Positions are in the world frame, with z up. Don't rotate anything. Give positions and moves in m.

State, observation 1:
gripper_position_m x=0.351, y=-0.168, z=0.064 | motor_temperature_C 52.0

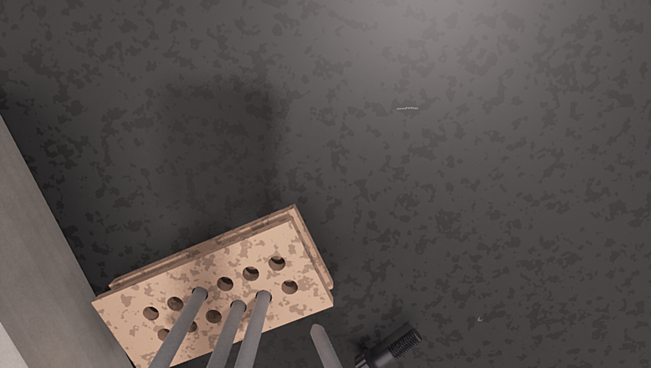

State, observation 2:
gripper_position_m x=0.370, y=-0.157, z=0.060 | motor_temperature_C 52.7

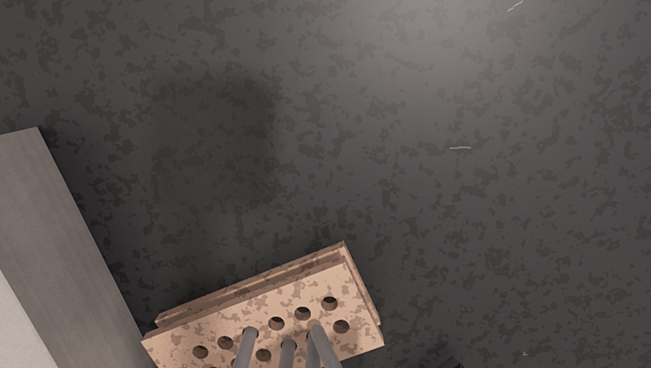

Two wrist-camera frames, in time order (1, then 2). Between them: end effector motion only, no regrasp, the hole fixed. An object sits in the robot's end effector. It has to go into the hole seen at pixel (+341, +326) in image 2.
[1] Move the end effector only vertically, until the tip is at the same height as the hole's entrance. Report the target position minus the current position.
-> x=0.000, y=0.000, z=-0.003

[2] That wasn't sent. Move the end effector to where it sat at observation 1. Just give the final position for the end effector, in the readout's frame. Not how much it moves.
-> x=0.351, y=-0.168, z=0.064

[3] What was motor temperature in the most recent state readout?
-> 52.7 C
